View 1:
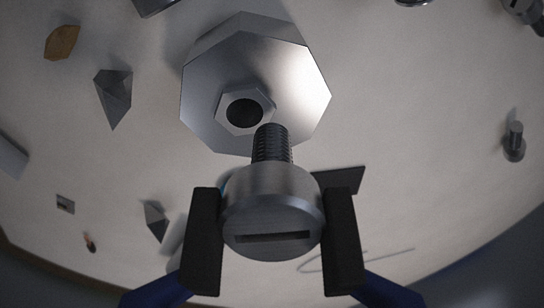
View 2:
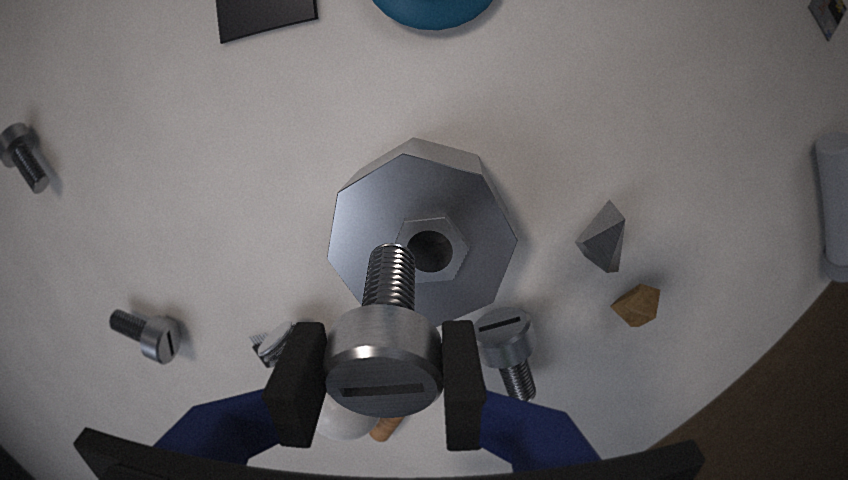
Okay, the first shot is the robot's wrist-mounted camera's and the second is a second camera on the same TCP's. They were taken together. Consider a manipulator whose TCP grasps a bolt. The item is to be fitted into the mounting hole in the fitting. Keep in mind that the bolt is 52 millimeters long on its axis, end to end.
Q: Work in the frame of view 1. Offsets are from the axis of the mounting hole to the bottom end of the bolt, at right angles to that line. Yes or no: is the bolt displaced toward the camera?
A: No
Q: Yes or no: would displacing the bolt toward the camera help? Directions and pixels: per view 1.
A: Yes
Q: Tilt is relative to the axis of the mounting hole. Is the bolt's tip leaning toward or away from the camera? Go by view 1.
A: It's leaning away from the camera.
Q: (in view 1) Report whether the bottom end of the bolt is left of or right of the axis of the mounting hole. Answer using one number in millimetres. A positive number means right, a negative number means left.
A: 11
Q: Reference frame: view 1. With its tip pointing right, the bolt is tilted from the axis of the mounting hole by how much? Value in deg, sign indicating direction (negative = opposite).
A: 4.6
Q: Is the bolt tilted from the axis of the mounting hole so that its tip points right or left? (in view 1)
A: right
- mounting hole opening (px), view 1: (244, 113)
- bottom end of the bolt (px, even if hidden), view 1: (271, 137)
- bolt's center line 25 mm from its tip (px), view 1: (271, 175)
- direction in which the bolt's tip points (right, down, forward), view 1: [0.00, -0.58, 0.82]
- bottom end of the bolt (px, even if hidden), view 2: (392, 260)
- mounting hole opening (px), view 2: (429, 252)
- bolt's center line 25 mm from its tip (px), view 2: (387, 313)
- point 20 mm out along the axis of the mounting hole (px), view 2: (425, 279)
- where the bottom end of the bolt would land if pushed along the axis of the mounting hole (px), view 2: (398, 243)
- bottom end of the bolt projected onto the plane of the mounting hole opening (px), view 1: (269, 118)
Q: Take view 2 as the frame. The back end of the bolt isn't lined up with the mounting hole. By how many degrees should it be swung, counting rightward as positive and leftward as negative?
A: -7.4°
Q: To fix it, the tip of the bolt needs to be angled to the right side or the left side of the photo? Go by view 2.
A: It needs to be angled to the right side.
